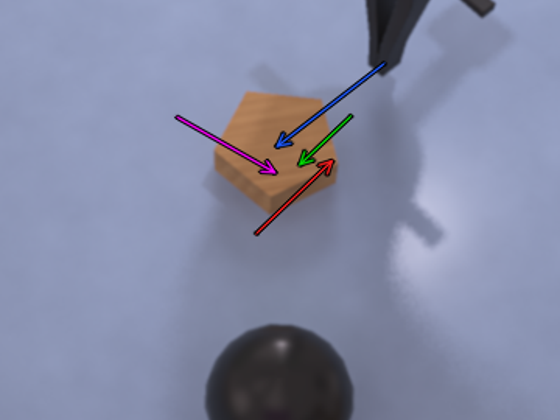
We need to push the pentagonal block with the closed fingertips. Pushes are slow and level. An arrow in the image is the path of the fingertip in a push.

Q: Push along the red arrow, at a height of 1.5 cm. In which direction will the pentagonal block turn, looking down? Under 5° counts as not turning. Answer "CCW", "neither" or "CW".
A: CCW
